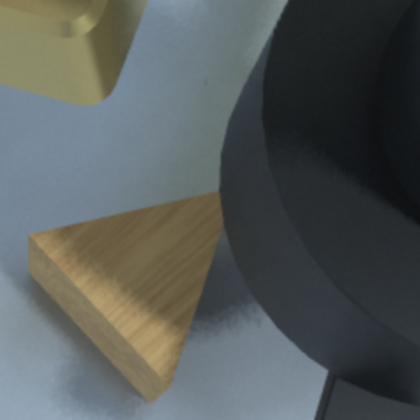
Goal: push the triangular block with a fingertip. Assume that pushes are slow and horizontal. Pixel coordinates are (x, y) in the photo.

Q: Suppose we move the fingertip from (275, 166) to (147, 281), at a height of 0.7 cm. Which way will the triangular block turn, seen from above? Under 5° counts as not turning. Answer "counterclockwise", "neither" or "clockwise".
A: neither
